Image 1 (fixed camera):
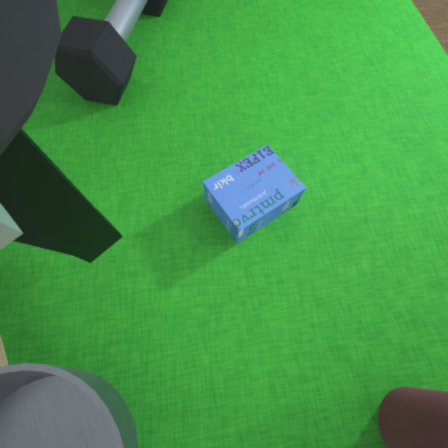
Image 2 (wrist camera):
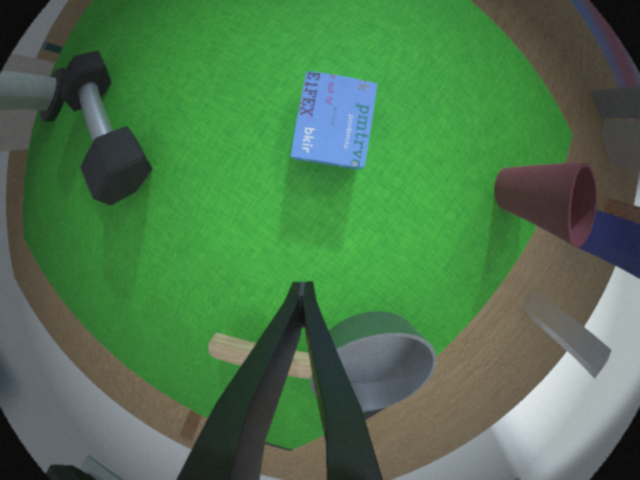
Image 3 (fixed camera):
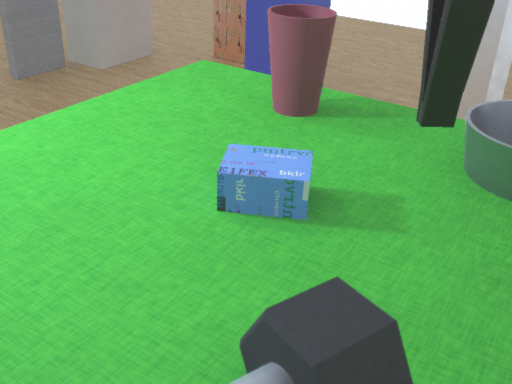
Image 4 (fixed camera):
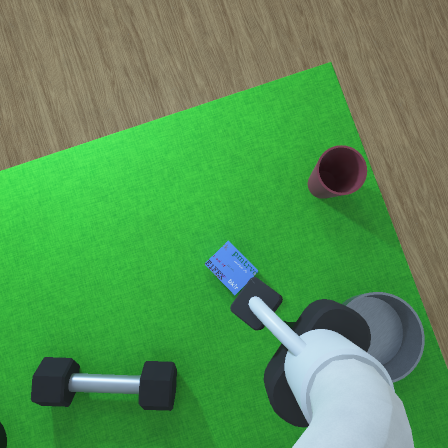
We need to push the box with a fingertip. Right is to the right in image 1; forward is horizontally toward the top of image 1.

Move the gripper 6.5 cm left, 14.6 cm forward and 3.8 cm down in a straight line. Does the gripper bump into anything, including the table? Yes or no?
No
